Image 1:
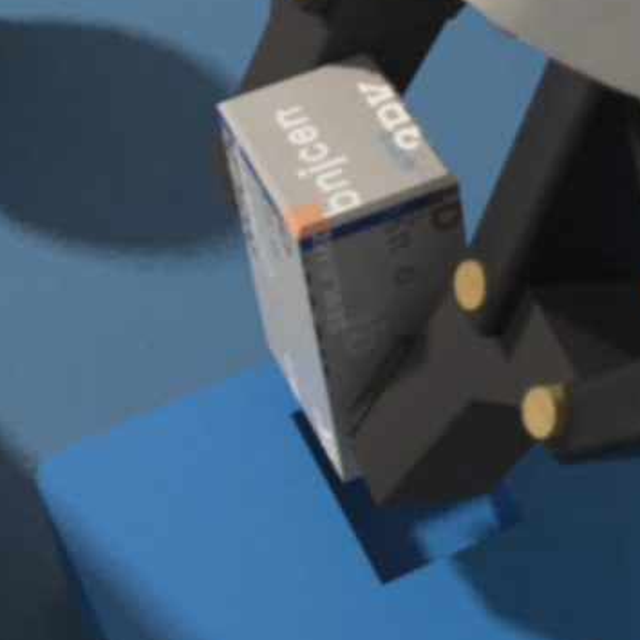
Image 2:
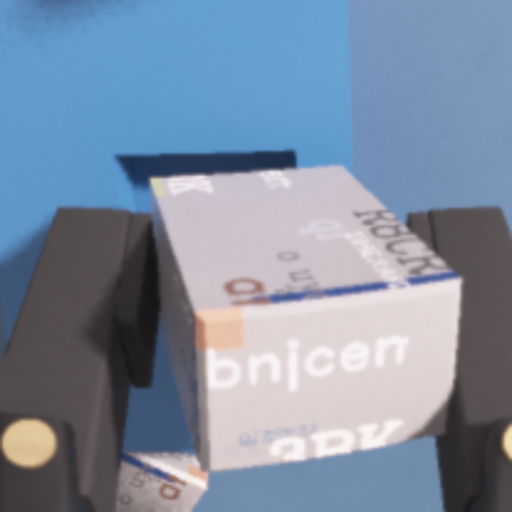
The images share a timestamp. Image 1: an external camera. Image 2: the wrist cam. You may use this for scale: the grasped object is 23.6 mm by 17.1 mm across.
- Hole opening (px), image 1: (406, 466)
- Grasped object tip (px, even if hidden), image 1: (377, 388)
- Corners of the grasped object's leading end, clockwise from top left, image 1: (277, 350), (403, 303), (482, 427), (348, 480)
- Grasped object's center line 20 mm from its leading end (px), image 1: (354, 256)
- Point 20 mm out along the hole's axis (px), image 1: (402, 372)
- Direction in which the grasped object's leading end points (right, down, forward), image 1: [0.09, 0.75, 0.65]
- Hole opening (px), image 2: (208, 215)
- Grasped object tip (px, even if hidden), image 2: (247, 235)
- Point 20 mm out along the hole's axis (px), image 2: (194, 277)
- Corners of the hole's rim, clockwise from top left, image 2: (113, 154), (295, 149), (301, 271), (125, 274)
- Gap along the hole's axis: 9.0 mm
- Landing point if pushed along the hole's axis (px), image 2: (249, 209)
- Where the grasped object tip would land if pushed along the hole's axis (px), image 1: (379, 429)

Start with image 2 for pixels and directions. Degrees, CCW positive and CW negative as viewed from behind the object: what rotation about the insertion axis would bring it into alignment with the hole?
2°

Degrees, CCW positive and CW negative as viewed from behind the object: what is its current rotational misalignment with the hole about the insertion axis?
-2°

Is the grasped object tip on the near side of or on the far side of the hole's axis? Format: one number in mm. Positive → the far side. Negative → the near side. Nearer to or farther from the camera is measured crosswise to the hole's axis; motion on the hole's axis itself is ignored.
-1.7

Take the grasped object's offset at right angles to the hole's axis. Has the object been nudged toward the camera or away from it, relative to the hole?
Toward it

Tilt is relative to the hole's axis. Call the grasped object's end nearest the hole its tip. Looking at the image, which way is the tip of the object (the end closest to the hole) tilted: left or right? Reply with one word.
left
